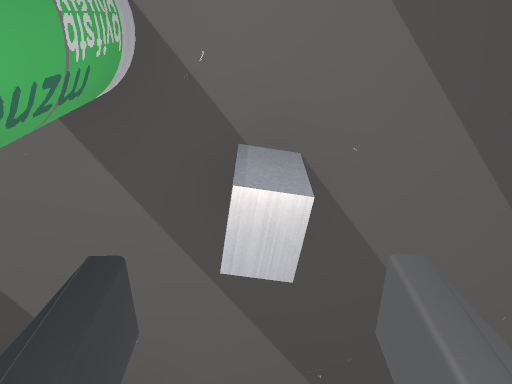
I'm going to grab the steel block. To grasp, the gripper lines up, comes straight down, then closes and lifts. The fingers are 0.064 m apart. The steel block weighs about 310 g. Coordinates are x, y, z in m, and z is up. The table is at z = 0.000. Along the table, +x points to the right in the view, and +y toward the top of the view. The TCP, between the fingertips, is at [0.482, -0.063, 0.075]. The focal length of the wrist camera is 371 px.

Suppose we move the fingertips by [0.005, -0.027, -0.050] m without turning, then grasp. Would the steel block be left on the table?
No
